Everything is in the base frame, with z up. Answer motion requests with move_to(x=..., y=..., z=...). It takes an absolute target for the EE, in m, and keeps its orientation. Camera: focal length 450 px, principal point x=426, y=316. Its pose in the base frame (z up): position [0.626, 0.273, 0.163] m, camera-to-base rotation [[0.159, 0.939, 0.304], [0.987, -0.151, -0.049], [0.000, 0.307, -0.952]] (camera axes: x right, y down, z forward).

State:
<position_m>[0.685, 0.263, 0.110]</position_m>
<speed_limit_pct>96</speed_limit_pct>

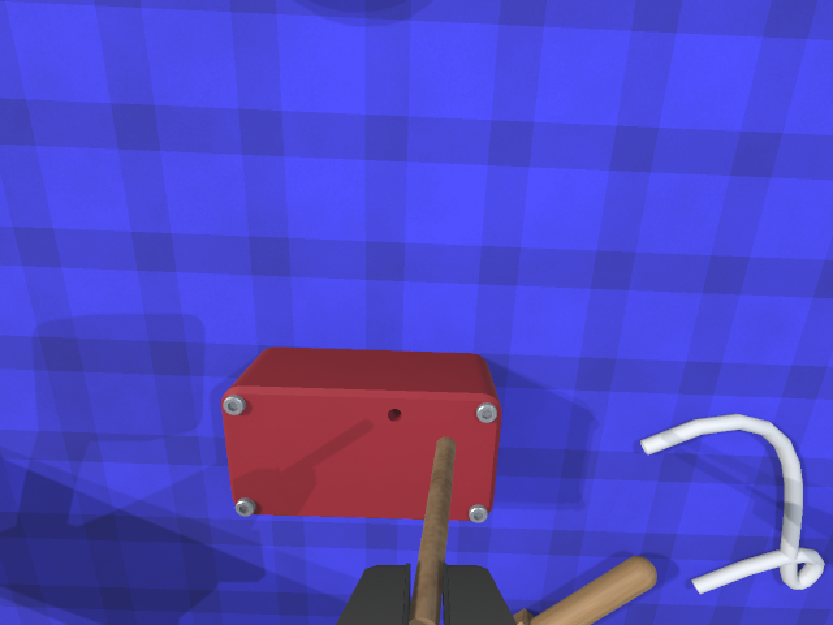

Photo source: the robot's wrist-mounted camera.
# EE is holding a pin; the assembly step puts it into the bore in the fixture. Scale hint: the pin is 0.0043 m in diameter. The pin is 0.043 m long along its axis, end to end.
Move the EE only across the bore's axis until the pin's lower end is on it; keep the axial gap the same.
move_to(x=0.699, y=0.246, z=0.110)

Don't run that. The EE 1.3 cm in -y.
move_to(x=0.685, y=0.250, z=0.110)
